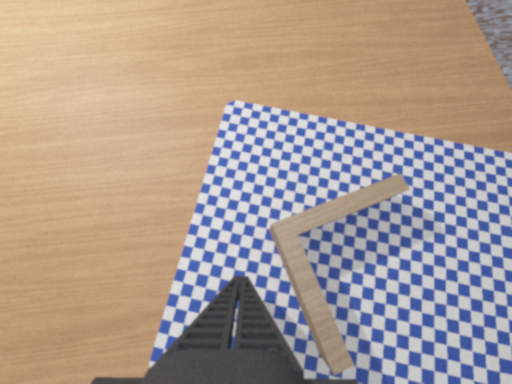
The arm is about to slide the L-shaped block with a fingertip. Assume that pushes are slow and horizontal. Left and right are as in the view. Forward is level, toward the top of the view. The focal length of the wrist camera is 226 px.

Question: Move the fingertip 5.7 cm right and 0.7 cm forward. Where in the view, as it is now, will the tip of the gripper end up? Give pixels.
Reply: (313, 270)

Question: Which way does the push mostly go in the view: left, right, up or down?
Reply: right

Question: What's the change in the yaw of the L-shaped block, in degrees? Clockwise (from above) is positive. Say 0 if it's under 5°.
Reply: -13
